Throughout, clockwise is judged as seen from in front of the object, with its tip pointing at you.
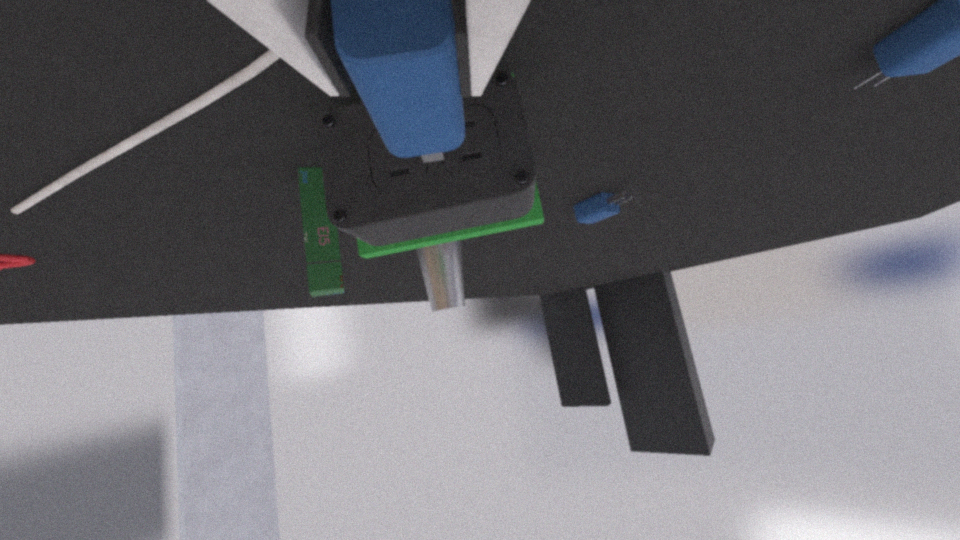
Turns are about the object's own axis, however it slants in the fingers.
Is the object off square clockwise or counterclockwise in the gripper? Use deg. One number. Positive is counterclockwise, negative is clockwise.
-9.4
